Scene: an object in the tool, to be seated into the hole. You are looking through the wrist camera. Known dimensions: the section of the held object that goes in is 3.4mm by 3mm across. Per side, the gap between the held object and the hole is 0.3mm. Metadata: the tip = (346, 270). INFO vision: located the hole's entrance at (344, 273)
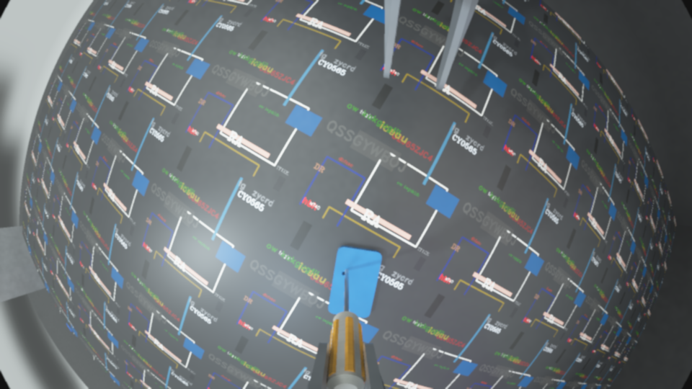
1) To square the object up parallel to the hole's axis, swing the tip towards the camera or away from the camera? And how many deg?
4.6 deg away

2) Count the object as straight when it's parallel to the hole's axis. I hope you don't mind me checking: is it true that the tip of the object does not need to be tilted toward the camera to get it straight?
Yes

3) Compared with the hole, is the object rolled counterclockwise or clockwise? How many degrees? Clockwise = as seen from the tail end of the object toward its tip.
Hard to tell from this view: probably between 71.0 deg clockwise and 2.0 deg clockwise. A closer look or another angle would help.

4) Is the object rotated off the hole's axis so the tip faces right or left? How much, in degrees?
0.3 deg right

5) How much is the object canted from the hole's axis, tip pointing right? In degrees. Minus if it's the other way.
0.3

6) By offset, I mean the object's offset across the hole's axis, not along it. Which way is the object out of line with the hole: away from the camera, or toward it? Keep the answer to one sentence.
It is out of line toward the camera.

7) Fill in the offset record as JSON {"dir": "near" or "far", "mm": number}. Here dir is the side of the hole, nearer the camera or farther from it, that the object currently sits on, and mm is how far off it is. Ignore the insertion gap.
{"dir": "near", "mm": 4.0}

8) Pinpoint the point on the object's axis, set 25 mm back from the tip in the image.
(346, 281)

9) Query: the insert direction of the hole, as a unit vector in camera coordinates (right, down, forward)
[0.00, -0.01, 1.00]

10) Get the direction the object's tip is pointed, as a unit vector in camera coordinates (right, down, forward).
[0.01, -0.09, 1.00]

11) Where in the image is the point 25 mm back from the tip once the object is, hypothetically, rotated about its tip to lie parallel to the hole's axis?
(346, 279)

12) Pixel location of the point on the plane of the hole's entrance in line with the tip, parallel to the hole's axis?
(346, 269)
